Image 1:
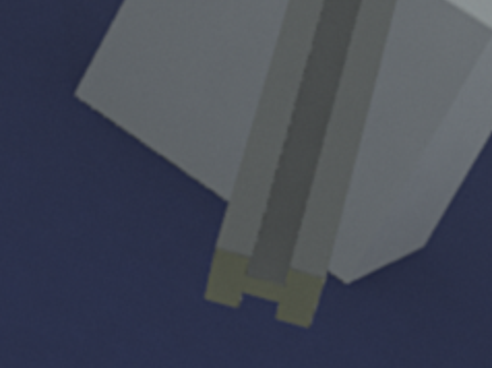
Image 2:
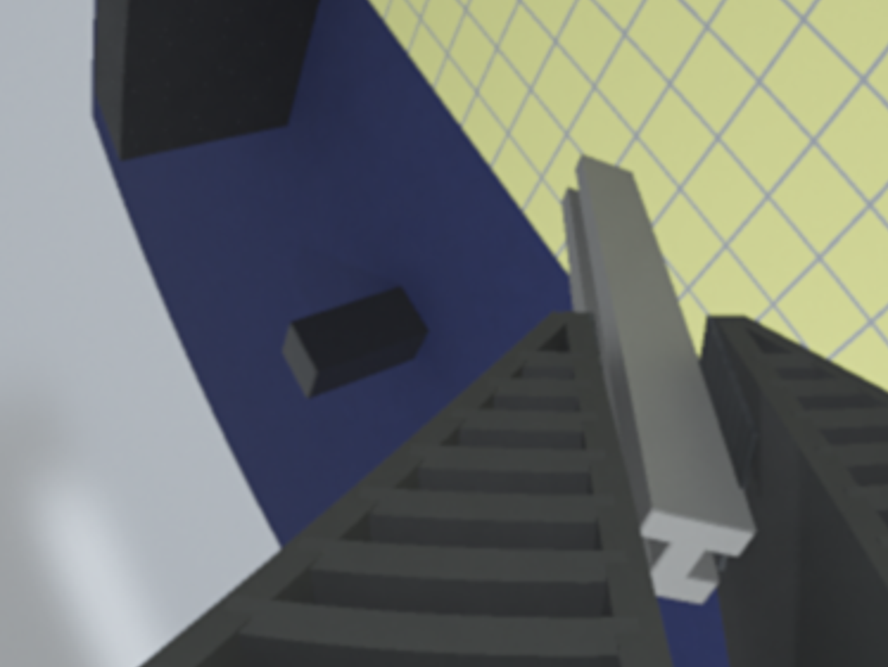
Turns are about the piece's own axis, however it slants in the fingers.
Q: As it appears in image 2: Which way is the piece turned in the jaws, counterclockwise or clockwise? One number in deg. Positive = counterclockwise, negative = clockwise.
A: -18

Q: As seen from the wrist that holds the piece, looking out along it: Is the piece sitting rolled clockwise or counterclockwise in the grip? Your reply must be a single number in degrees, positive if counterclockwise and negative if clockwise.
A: -18

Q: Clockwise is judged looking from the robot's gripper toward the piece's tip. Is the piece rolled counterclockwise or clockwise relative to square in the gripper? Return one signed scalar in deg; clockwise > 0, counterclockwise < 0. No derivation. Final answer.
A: 18

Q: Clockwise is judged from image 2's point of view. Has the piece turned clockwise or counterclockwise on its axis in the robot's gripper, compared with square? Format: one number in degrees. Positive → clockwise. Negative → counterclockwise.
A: 18
